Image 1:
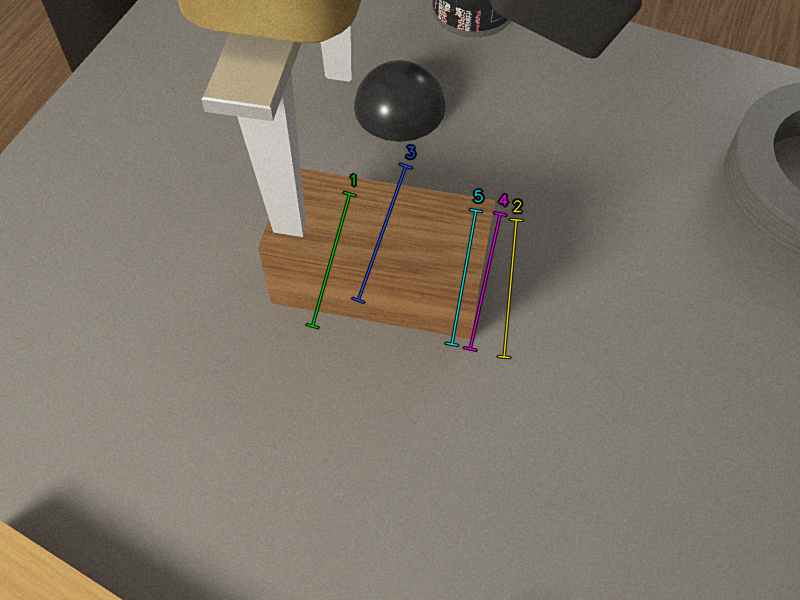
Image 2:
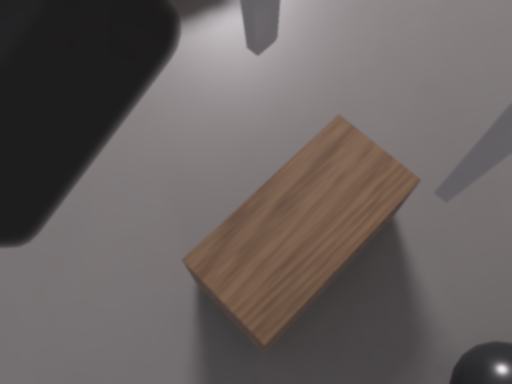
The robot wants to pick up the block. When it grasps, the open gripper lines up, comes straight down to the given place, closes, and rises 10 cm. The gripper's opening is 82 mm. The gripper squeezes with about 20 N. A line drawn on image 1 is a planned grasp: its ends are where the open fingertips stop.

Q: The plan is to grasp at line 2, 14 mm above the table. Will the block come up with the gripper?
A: No.
